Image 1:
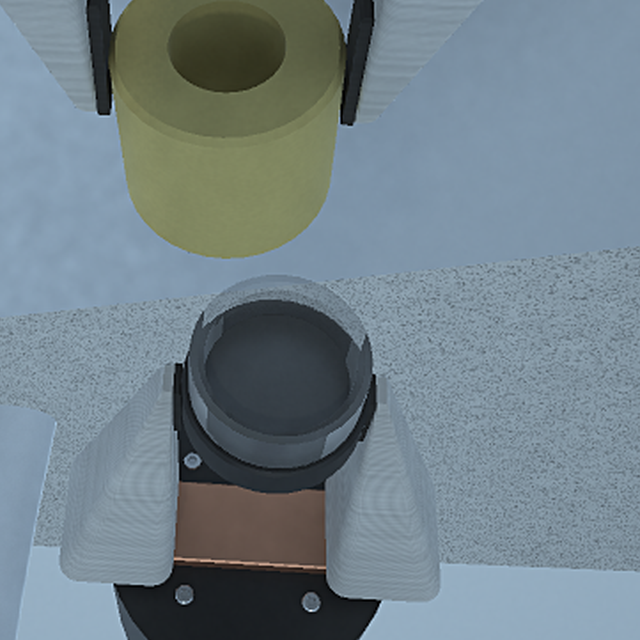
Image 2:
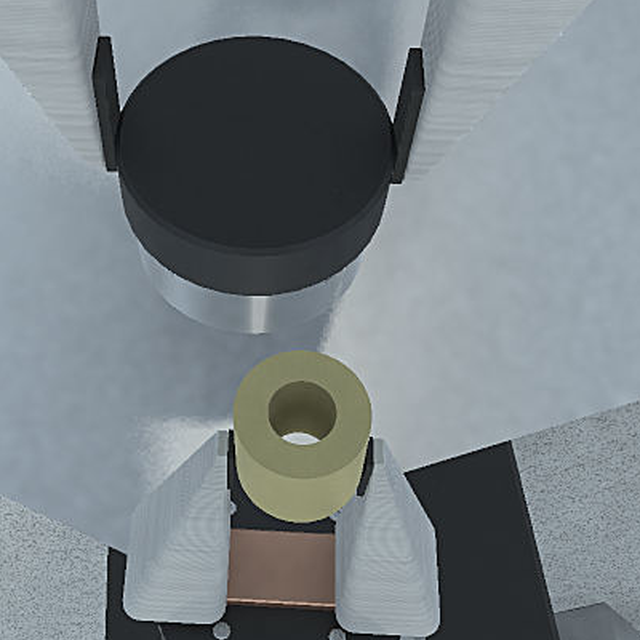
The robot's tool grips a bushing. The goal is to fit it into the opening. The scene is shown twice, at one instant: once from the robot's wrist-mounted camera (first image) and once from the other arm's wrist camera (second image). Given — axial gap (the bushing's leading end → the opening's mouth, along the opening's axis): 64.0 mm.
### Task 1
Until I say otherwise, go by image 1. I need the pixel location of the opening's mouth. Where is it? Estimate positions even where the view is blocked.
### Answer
(280, 355)
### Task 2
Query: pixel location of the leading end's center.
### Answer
(228, 168)
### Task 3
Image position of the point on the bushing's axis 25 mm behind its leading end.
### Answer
(227, 55)
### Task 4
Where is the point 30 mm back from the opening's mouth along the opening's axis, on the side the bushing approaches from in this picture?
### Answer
(294, 279)
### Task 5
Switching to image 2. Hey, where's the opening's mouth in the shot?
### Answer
(251, 233)
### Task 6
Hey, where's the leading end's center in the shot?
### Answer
(302, 412)
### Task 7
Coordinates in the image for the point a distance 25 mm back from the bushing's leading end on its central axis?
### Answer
(299, 458)
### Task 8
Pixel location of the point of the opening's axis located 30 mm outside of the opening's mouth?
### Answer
(247, 325)
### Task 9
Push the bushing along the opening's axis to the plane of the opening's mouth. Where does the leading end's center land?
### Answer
(329, 244)
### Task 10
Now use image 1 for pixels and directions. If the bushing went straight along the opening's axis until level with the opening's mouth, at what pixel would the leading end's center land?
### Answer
(216, 358)
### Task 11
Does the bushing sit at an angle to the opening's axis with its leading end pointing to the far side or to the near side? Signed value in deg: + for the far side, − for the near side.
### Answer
1
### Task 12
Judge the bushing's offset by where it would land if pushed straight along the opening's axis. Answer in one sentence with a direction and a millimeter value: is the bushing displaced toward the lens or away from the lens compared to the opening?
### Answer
It is displaced 2.3 mm toward the lens.
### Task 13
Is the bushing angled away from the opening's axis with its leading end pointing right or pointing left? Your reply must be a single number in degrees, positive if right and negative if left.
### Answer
2
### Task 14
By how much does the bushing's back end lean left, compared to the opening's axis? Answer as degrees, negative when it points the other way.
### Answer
2
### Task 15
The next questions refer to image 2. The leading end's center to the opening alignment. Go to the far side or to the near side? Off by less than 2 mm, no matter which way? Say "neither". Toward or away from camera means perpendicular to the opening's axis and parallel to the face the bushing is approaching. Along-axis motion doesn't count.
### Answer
neither
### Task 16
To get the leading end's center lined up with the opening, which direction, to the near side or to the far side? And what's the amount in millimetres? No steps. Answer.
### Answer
far side, 0.5 mm
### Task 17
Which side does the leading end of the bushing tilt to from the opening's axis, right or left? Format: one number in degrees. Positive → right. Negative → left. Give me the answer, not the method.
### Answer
-2
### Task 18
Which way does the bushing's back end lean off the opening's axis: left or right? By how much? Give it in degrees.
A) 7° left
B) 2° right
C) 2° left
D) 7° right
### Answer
B
